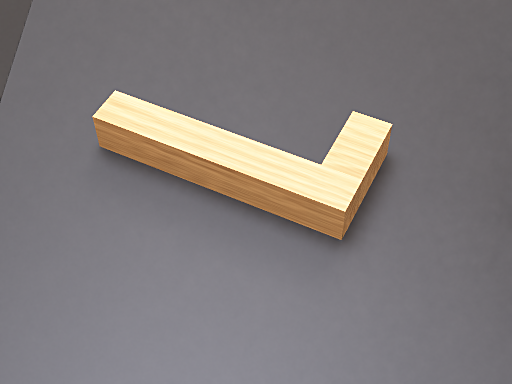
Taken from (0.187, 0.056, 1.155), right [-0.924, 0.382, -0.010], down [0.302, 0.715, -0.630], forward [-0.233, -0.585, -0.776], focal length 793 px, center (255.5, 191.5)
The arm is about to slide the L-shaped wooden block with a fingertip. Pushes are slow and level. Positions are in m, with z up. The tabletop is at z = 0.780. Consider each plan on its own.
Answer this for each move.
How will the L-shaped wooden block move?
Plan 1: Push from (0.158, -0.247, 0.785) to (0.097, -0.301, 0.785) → It slides, and turns clockwise by about 30° (seen from above).
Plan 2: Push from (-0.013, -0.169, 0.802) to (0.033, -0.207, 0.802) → It slides along with almost no turn.
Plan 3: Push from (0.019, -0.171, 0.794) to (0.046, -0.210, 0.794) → It slides along with almost no turn.
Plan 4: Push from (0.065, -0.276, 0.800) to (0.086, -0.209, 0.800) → It slides, and turns counterclockwise by about 25° (seen from above).
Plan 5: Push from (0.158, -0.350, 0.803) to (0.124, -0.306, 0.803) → It slides along with almost no turn.
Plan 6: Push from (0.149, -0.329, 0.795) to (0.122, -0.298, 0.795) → It slides along with almost no turn.
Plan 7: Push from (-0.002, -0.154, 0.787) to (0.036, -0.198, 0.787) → It slides along with almost no turn.
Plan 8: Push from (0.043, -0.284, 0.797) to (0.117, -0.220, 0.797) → It slides, and turns counterclockwise by about 25° (seen from above).
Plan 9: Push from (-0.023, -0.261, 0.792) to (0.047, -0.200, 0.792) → It slides, and turns clockwise by about 35° (seen from above).
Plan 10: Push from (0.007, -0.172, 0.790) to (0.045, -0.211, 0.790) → It slides along with almost no turn.
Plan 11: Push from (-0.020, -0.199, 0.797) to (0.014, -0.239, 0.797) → It slides, and turns counterclockwise by about 15° (seen from above).
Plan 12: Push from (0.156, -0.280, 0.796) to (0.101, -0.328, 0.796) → It slides, and turns clockwise by about 30° (seen from above).
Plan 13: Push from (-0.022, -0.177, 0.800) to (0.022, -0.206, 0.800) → It slides along with almost no turn.
